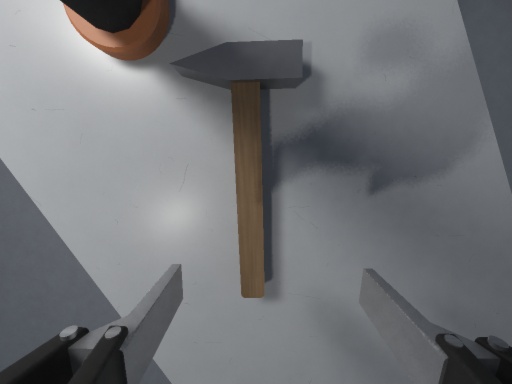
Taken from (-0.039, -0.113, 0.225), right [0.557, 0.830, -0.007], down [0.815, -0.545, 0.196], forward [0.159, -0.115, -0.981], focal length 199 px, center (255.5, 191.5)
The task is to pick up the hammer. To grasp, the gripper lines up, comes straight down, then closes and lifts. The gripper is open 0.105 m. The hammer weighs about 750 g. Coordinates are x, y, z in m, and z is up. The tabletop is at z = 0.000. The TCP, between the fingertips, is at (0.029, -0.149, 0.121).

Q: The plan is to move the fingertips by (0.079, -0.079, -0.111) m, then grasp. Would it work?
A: No

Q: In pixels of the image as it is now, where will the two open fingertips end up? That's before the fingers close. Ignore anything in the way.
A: (204, 302) and (288, 304)

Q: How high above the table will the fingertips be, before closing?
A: 0.010 m

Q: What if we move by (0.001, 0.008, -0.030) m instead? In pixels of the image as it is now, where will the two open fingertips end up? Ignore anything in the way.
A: (207, 251) and (350, 254)

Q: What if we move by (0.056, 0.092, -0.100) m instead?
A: (316, 218) and (414, 220)

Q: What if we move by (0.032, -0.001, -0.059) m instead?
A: (227, 267) and (343, 270)

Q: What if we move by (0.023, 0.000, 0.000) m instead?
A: (205, 309) and (378, 313)
